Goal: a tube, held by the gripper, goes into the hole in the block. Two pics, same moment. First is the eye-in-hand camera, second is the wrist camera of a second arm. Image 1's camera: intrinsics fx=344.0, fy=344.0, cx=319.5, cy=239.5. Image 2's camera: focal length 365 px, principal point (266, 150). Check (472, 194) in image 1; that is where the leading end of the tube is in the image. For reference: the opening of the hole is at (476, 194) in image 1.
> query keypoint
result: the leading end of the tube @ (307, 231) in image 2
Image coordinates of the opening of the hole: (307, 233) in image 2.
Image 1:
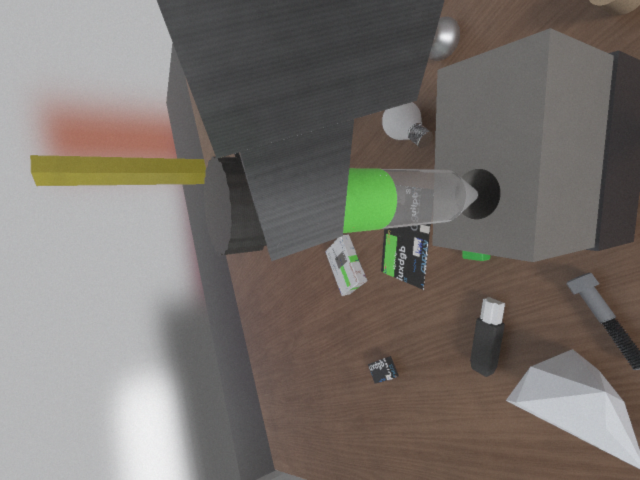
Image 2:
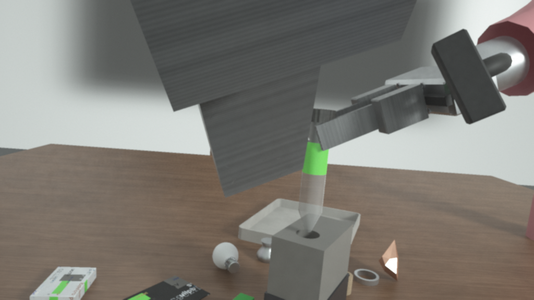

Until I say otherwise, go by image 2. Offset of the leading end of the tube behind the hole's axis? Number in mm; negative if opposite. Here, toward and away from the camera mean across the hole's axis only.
0
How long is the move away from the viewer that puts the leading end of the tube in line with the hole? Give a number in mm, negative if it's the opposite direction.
0
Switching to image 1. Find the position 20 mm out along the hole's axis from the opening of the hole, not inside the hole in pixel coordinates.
(444, 195)
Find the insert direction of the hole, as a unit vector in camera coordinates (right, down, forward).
[0.85, -0.10, 0.51]
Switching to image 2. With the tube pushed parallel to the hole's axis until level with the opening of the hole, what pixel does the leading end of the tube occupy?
(307, 233)
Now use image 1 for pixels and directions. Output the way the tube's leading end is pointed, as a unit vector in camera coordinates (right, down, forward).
[0.85, -0.10, 0.51]
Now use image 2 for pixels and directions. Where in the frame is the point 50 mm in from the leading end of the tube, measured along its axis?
(313, 175)
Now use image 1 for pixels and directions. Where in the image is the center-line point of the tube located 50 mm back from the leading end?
(380, 199)
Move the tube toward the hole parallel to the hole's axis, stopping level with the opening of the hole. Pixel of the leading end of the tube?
(476, 194)
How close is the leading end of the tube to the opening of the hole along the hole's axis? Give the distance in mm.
3 mm
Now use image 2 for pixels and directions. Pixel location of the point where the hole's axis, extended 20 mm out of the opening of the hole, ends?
(310, 211)
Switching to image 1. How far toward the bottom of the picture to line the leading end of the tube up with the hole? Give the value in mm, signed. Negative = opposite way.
0
